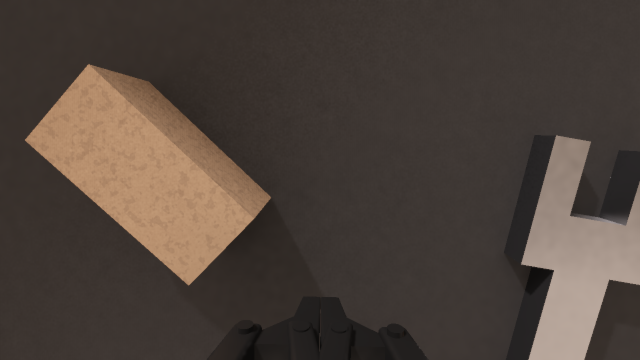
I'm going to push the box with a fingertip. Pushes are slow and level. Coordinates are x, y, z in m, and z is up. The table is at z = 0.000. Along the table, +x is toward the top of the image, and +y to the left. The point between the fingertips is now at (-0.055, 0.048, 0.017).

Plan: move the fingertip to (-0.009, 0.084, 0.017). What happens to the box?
It slides, and turns counterclockwise by about 10° (seen from above).
